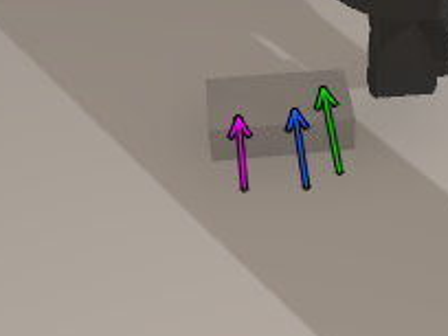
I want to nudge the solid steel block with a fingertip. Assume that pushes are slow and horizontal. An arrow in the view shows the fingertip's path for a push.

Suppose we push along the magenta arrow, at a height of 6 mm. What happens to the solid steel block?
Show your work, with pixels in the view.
The push goes from (244, 188) to (238, 118).
In the view, it goes mostly up.
The center of mass is at (279, 113).
The push's line passes left of the center of mass.
Pushing up, left of the center of mass, turns it clockwise.
Answer: It slides, and turns clockwise by about 25° (seen from above).
